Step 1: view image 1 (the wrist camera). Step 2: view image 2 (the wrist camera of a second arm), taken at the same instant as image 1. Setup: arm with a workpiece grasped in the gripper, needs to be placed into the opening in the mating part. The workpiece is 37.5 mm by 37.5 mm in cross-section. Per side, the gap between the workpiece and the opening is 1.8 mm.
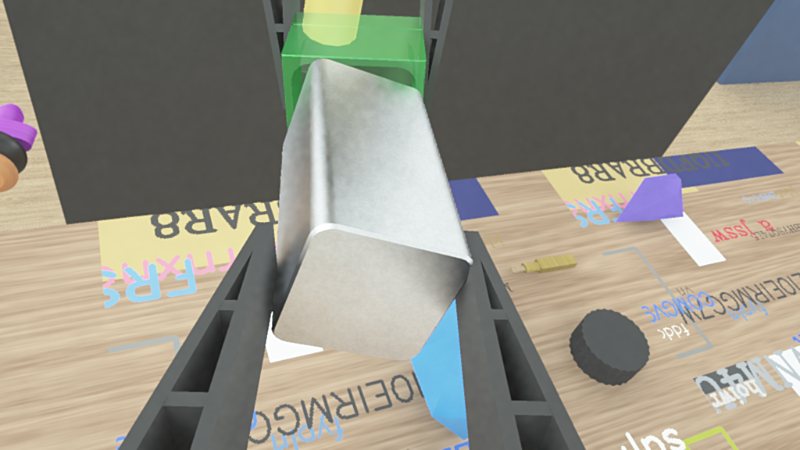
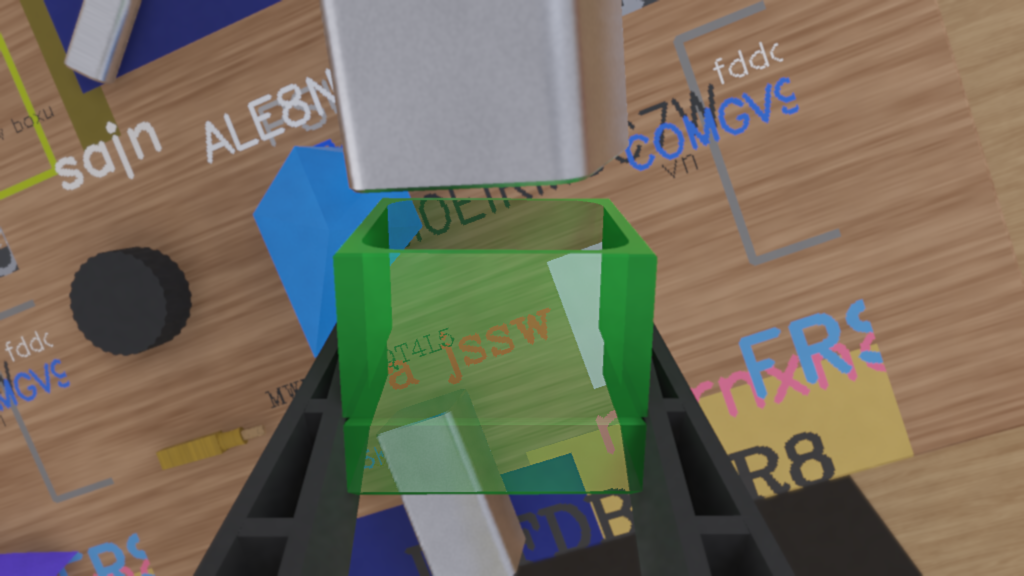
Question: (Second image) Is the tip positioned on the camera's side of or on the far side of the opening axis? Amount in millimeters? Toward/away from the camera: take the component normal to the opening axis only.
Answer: 5 mm to the camera's side
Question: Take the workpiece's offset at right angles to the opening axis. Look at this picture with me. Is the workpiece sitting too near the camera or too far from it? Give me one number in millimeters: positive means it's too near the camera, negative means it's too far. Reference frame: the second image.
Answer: +5 mm
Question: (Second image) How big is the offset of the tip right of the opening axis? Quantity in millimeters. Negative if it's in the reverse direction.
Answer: 0
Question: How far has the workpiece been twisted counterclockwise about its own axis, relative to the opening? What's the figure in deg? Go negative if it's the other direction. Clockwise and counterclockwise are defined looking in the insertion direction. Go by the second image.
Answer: -20
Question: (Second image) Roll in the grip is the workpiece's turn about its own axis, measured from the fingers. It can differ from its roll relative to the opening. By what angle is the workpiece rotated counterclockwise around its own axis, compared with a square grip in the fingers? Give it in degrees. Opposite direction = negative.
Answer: -19
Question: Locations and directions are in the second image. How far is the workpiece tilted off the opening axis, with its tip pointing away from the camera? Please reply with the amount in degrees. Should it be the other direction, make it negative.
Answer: 0
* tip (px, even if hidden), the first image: (351, 123)
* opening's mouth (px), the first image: (354, 121)
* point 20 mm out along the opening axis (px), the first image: (351, 153)
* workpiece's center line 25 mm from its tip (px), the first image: (356, 166)
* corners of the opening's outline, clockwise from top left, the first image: (289, 62), (417, 68), (410, 173), (297, 169)
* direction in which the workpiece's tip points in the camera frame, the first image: [-0.12, -0.64, 0.76]
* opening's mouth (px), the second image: (495, 221)
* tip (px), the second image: (498, 168)
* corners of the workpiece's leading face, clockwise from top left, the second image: (344, 194), (442, 158), (628, 147), (580, 183)
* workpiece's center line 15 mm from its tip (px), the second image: (488, 73)
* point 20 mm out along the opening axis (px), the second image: (496, 101)
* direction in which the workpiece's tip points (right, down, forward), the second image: [0.10, 0.95, 0.29]
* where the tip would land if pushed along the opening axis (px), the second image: (498, 227)
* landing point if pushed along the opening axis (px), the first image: (352, 109)
